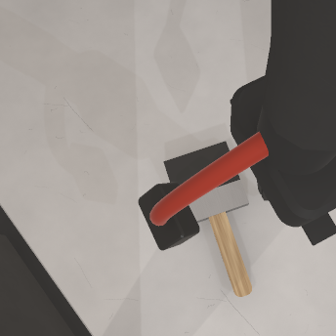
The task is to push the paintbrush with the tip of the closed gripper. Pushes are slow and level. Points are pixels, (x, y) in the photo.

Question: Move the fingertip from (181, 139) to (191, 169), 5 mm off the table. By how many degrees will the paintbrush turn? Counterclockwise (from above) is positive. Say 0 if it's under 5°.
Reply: 0
